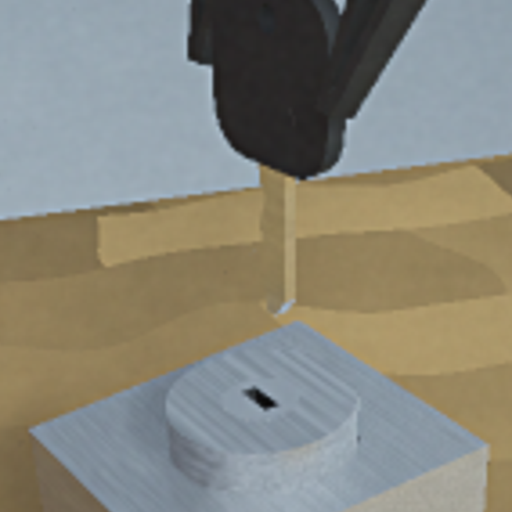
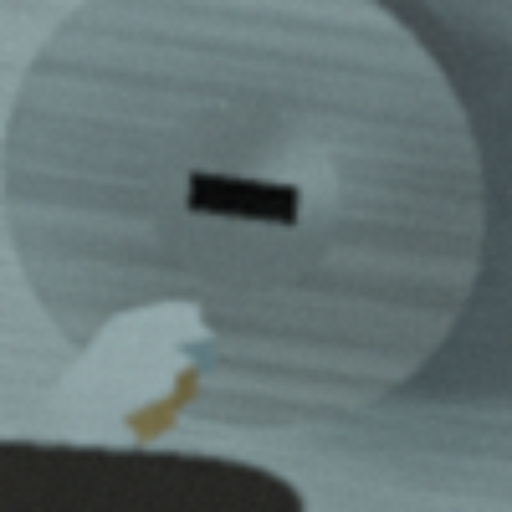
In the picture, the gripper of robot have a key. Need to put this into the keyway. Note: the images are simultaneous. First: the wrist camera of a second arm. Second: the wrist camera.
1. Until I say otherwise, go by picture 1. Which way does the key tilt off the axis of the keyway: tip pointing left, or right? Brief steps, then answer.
Tip at [277, 311]
30 mm back along its center line: [276, 125]
If it were straight, that would be at [269, 130]
The difference has a component of 6.8 px right
At about 6.97 px/mm, that's 6.8 / 6.97 = 1.0 mm
Its rear end leans asin(1.0 / 30) = 2° that way, so its tip points left
Final answer: left

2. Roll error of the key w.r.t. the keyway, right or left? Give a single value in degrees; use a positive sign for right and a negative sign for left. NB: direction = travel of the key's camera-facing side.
4

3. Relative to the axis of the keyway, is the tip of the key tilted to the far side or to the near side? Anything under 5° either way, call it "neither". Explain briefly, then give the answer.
Tip at [277, 311]
30 mm back along its center line: [276, 125]
If it were straight, that would be at [269, 130]
The difference has a component of 3.8 px to the far side
At about 2.74 px/mm, that's 3.8 / 2.74 = 1.4 mm
Its rear end leans asin(1.4 / 30) = 3° that way, so its tip points to the near side
Final answer: neither

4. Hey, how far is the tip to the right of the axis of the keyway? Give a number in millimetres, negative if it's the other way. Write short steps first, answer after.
Tip at [277, 311], keyway at [260, 398]
Gap along the axis ≈ 14.8 mm
Pushed straight in, it lands at [280, 389]
Its miss has a component of 20.2 px right
Scale that way ≈ 6.13 px/mm
Offset = 20.2 / 6.13 = 3.3 mm
Final answer: 3.3

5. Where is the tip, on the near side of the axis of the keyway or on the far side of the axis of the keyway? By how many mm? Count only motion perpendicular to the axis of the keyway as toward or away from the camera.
far side, 2.3 mm

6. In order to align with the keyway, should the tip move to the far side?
no
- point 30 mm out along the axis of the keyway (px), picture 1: [251, 232]
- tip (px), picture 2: [183, 319]
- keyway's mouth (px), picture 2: [243, 198]
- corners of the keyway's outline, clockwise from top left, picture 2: [189, 170], [299, 186], [296, 226], [187, 210]
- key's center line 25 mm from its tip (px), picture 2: [66, 478]
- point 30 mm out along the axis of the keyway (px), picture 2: [111, 325]
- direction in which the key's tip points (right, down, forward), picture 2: [0.00, -0.38, 0.93]
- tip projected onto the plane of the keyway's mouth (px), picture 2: [241, 258]
